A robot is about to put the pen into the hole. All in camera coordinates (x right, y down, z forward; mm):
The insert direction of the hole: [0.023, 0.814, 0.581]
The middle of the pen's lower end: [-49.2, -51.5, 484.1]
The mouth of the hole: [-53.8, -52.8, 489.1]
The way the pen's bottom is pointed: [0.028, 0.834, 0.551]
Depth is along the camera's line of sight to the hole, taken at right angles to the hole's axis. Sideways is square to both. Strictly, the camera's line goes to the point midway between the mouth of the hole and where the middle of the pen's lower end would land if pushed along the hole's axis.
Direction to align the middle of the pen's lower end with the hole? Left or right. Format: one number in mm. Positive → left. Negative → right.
4
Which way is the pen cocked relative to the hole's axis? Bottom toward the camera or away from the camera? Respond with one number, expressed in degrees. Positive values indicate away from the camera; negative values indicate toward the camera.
-2
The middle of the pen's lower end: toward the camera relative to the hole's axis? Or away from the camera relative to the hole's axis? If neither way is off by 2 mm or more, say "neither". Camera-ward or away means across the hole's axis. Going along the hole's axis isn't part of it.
Toward
